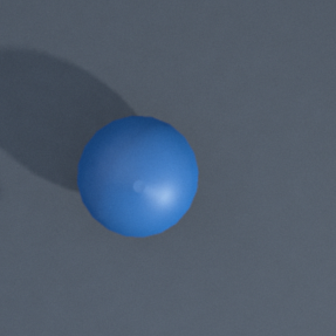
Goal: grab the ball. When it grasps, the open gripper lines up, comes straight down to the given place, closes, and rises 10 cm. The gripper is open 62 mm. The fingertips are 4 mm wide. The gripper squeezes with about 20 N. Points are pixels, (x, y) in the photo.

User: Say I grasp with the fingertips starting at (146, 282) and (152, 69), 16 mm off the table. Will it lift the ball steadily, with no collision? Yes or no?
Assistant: Yes
